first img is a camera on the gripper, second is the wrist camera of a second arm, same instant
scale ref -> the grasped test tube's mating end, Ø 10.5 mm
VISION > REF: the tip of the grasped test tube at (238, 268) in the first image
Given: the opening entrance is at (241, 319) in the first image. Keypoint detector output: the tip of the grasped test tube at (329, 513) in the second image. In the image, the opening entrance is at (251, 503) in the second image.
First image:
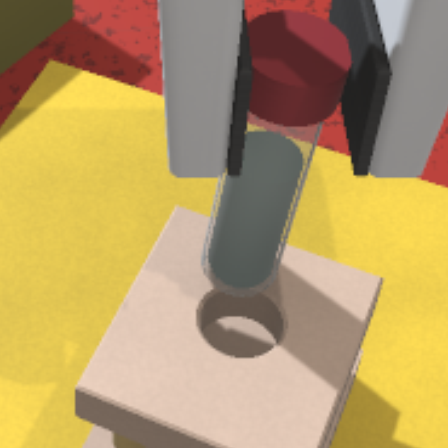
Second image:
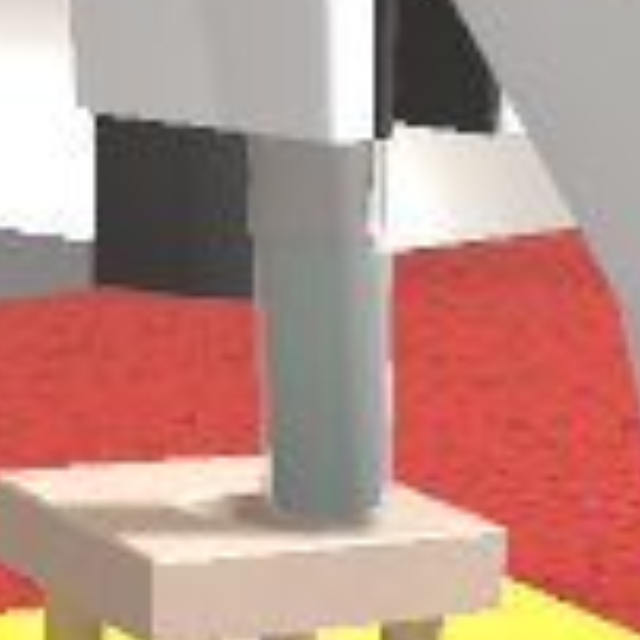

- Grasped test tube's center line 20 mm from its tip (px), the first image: (263, 170)
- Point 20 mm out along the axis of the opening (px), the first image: (255, 223)
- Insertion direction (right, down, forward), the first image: [0.00, 0.69, 0.72]
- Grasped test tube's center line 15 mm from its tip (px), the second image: (323, 333)
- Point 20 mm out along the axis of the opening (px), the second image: (254, 264)
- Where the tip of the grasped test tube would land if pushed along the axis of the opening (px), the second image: (329, 519)
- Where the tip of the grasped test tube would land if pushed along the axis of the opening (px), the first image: (237, 270)

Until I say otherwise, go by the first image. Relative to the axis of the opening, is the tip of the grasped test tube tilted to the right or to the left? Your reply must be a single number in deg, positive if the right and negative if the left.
-4

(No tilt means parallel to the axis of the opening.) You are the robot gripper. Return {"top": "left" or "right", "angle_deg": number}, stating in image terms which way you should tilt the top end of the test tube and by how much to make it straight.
{"top": "left", "angle_deg": 4}

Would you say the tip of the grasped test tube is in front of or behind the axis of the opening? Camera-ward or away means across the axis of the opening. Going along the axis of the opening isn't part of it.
Behind

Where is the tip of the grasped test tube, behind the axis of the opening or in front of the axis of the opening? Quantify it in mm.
8.0 mm behind
